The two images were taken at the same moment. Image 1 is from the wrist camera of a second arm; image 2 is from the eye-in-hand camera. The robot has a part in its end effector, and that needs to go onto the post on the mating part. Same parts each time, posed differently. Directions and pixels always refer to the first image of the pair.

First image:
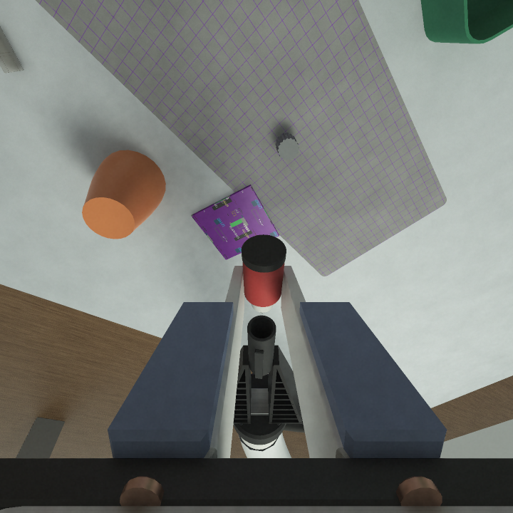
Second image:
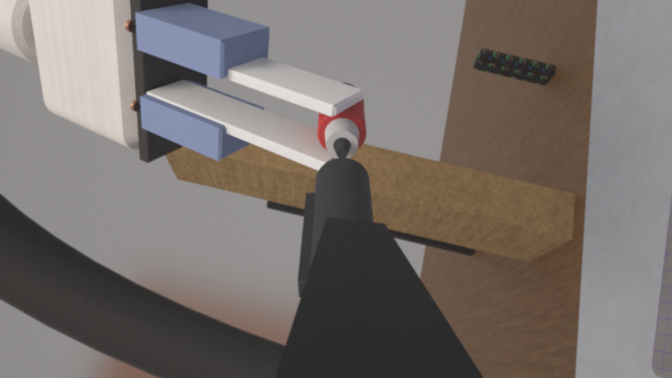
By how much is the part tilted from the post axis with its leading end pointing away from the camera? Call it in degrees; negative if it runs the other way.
0.0

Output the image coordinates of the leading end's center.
[261, 327]

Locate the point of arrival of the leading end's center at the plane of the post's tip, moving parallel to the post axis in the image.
[262, 309]

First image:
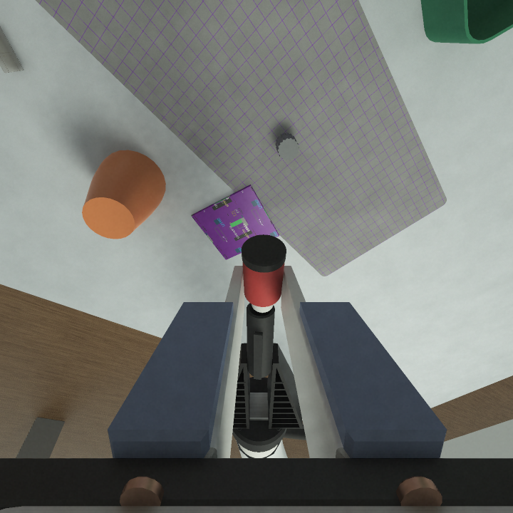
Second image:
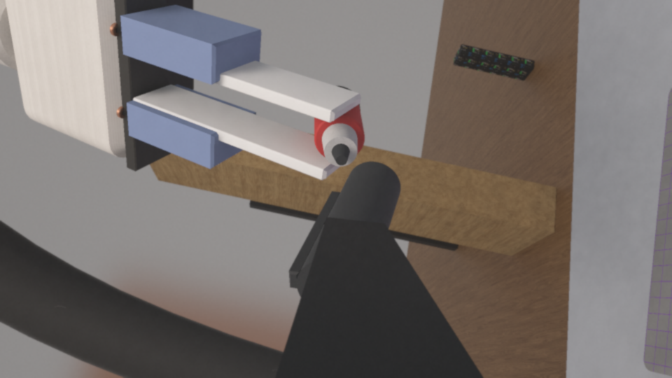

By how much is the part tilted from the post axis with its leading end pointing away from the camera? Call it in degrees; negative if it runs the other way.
16.7

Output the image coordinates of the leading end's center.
[260, 308]

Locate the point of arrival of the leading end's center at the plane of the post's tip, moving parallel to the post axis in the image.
[261, 294]
